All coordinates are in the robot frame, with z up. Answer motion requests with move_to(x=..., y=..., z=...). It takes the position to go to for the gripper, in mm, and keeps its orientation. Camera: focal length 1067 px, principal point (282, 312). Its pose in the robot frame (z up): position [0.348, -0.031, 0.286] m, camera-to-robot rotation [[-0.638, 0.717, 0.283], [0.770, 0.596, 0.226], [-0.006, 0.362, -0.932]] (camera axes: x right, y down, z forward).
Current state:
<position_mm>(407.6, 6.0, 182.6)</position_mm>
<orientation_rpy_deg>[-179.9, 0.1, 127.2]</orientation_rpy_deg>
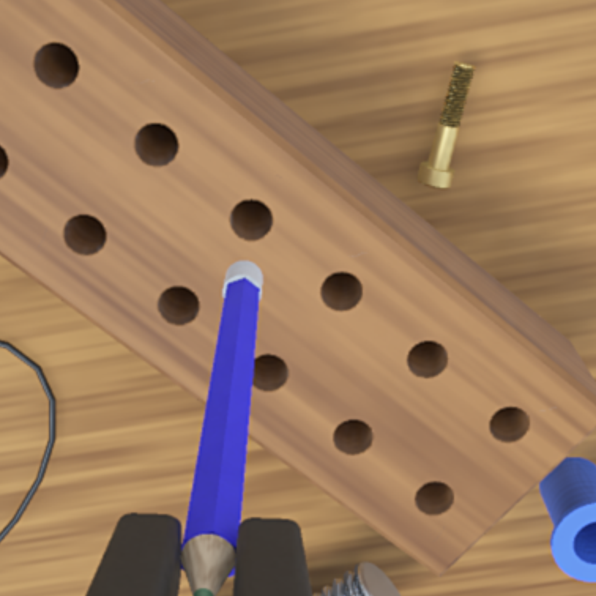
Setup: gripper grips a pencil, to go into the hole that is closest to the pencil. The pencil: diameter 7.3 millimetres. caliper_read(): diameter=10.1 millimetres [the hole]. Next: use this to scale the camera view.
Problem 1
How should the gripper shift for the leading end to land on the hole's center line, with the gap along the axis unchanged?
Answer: move_to(x=408.0, y=6.3, z=182.6)
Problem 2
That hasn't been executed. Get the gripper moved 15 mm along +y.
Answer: move_to(x=407.6, y=21.0, z=182.6)
